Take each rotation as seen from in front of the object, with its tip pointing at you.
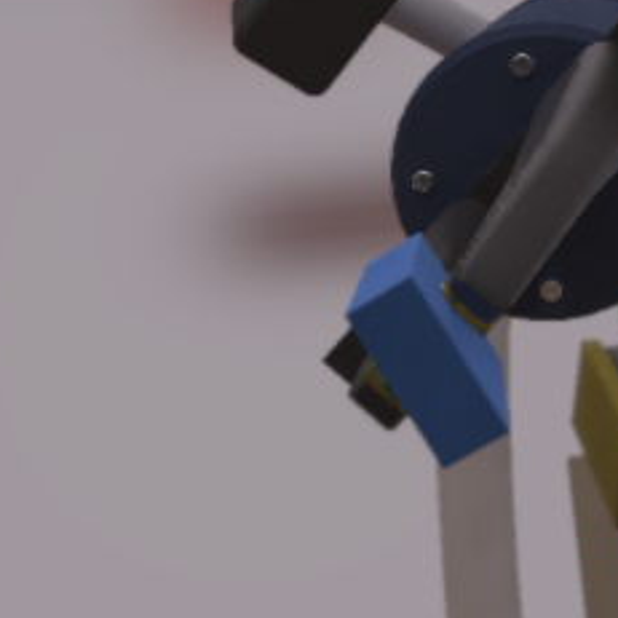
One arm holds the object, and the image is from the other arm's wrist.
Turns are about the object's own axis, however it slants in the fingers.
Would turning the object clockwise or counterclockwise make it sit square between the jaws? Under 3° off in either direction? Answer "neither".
counterclockwise
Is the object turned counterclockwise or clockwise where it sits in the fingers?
clockwise
